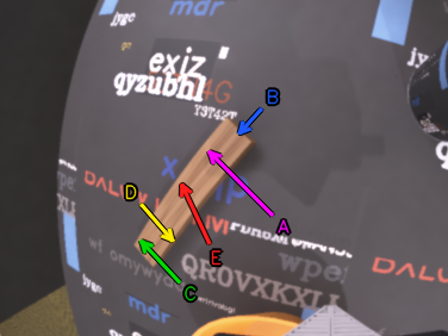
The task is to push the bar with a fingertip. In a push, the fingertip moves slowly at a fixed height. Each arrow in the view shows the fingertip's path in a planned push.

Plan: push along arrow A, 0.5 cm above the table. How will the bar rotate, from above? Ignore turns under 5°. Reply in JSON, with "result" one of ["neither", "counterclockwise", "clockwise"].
{"result": "counterclockwise"}
